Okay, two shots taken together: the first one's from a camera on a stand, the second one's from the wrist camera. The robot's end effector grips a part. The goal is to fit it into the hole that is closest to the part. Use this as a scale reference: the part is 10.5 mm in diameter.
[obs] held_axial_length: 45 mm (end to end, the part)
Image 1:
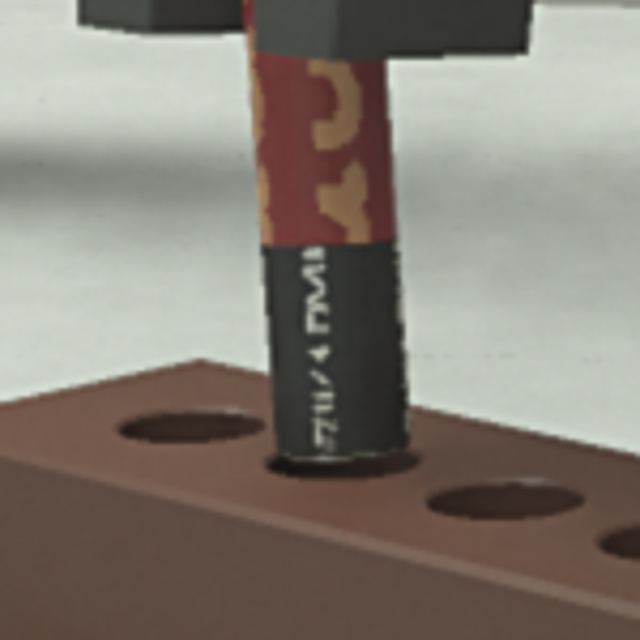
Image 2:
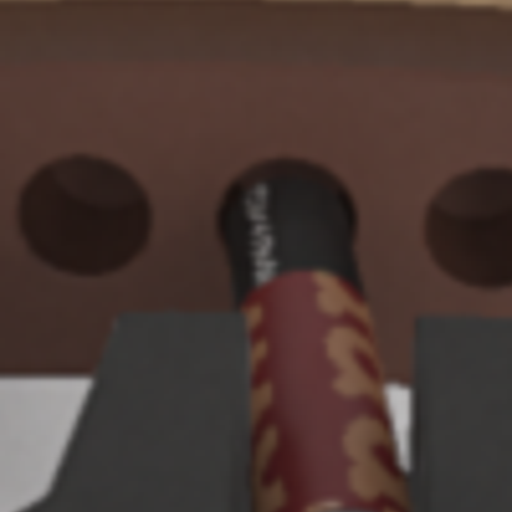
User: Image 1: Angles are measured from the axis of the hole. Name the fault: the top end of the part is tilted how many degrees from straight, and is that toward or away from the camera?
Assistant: 7 degrees away from the camera

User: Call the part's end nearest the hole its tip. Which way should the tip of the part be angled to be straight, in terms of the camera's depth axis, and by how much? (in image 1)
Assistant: Away from the camera, 7°
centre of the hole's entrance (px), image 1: (343, 460)
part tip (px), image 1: (344, 450)
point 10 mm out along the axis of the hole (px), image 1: (337, 333)
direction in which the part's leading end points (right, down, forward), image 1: [0.03, 0.98, 0.20]
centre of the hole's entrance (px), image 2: (287, 222)
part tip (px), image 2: (286, 227)
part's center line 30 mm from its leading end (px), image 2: (319, 435)
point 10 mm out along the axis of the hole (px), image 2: (283, 273)
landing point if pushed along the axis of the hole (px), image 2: (287, 224)
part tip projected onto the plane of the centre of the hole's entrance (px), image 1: (344, 460)

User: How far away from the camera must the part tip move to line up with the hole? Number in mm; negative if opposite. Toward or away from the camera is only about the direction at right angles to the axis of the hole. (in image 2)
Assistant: -0.2
